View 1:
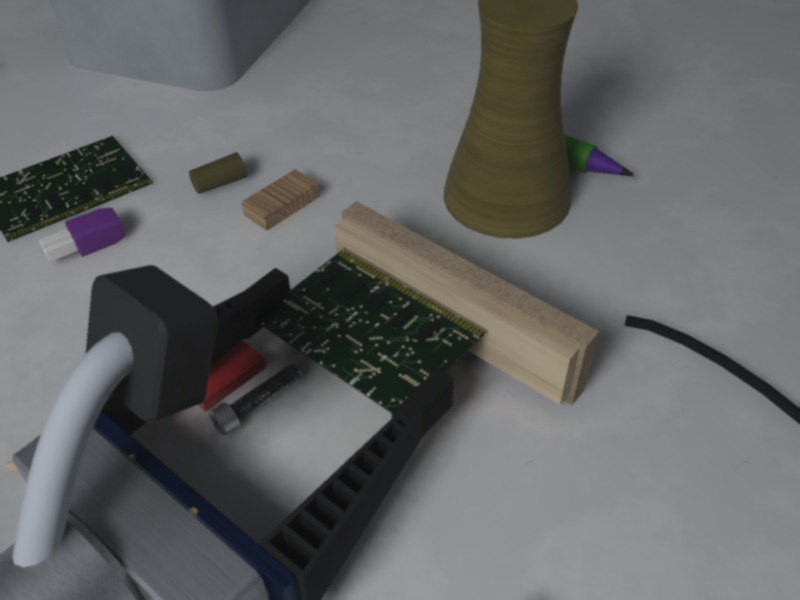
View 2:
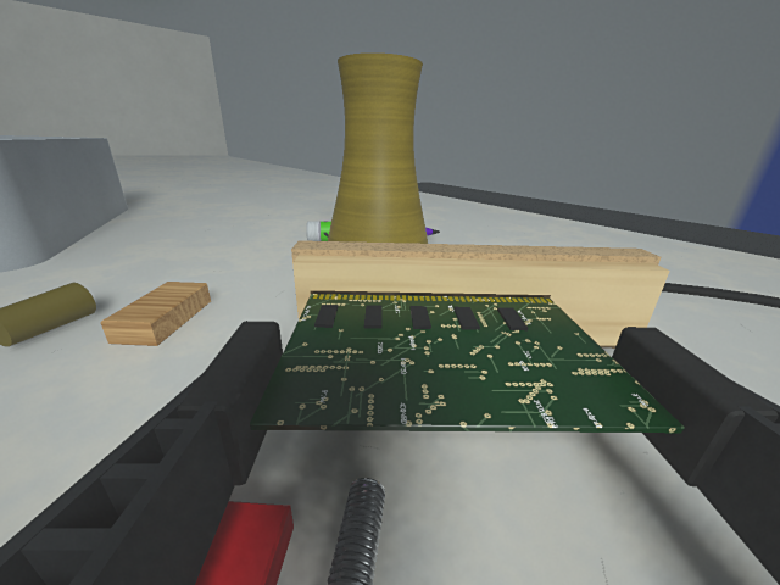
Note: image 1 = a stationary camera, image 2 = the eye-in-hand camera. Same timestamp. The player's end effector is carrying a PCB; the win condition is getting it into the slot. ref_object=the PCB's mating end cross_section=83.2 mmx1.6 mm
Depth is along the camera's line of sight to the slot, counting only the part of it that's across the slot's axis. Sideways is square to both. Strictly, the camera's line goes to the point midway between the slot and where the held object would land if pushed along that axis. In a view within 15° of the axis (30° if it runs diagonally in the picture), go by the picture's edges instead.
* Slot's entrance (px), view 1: x=411, y=288
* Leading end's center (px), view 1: x=410, y=289
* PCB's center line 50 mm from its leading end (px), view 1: x=335, y=355
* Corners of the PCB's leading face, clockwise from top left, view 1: x=345, y=251, x=481, y=329, x=481, y=331, x=345, y=253
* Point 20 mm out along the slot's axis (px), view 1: x=383, y=313
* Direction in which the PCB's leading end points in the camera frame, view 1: [0.64, -0.56, 0.53]
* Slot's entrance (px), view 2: x=431, y=296
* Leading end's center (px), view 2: x=431, y=297
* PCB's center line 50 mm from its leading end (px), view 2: x=461, y=400
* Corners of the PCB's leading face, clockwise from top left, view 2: x=316, y=293, x=544, y=297, x=543, y=301, x=316, y=297
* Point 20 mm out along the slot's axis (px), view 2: x=439, y=325
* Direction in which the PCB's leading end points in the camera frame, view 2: [-0.02, -0.42, 0.91]
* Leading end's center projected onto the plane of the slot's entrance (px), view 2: x=430, y=296
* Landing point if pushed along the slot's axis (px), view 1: x=411, y=288
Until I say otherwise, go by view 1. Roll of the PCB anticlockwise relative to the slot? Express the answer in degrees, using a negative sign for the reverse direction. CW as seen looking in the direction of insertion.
0
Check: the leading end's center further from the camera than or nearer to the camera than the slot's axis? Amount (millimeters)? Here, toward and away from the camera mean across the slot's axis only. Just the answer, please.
0 mm
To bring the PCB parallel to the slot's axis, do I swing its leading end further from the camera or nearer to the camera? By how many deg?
0°
